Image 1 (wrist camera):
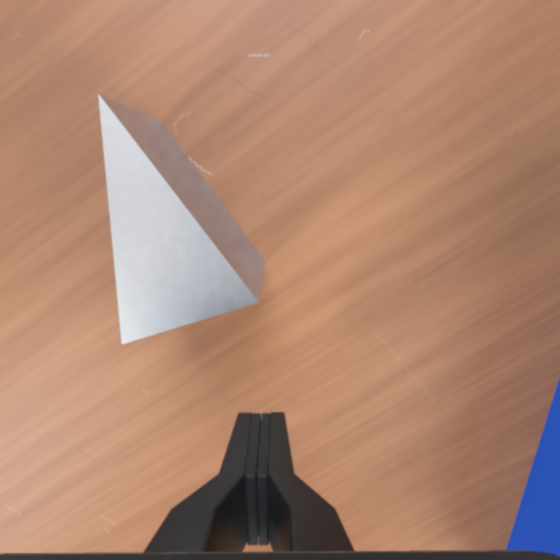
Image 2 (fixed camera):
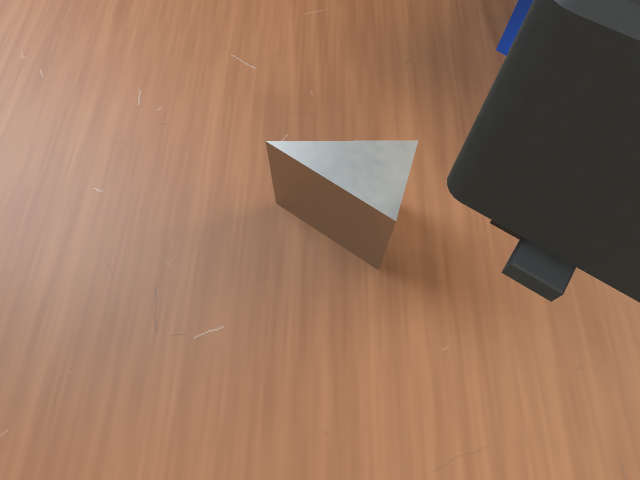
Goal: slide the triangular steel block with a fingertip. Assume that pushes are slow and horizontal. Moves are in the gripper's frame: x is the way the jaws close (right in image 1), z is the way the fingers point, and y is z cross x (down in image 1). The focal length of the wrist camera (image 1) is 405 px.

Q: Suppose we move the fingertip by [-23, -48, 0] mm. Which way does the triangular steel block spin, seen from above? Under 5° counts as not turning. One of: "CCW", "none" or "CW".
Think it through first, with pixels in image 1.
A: The push goes from [262, 442] to [168, 280].
In image 1, it goes mostly up.
The center of mass is at [185, 238]. Projected to the push's height, it's at [175, 244].
The push's line passes left of the center of mass.
Pushing up, left of the center of mass, turns it clockwise.
Answer: CW

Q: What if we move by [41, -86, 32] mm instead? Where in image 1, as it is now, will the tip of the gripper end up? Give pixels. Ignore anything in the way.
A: [395, 134]
